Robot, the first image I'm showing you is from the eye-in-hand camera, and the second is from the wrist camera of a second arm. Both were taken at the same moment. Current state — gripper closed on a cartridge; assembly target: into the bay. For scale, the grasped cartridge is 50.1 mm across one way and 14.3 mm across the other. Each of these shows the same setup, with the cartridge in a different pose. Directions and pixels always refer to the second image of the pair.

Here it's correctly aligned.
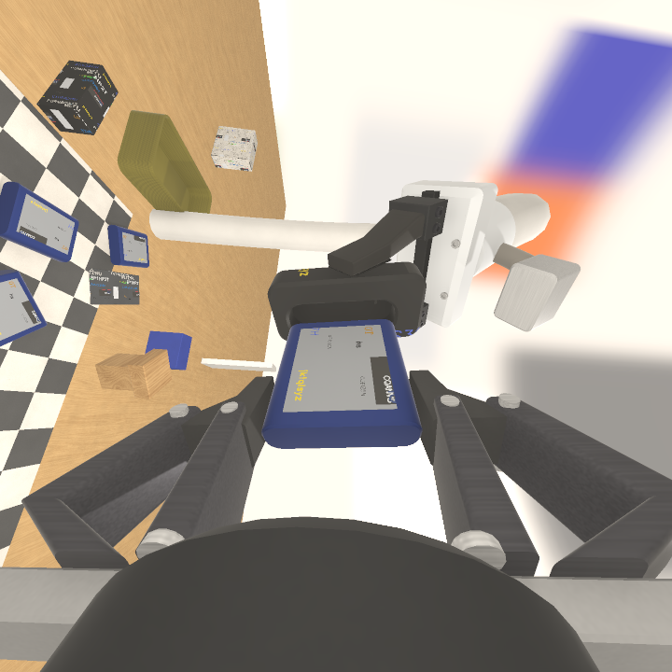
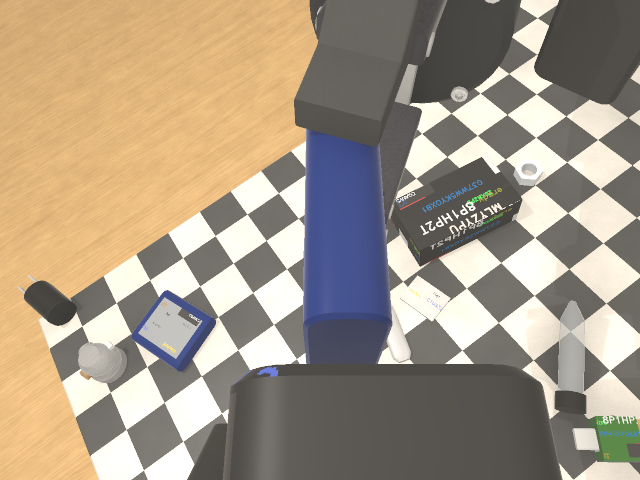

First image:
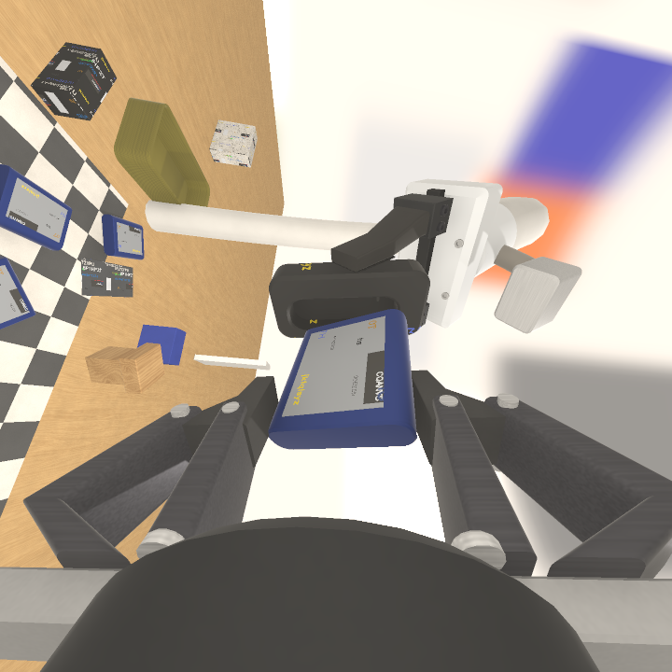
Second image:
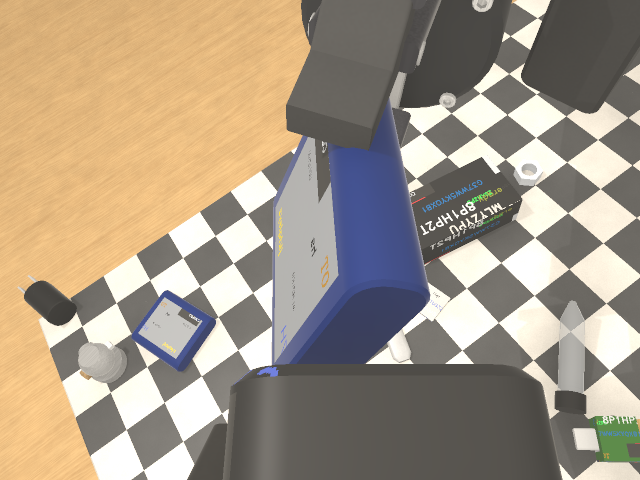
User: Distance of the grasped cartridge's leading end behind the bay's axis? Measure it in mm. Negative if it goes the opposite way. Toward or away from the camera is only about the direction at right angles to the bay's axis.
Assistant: -5

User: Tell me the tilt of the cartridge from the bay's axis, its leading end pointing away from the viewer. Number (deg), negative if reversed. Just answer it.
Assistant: -8

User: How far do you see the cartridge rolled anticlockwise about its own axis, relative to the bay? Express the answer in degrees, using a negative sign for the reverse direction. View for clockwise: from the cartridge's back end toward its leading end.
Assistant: +21
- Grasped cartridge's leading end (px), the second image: (339, 354)
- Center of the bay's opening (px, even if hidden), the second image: (344, 421)
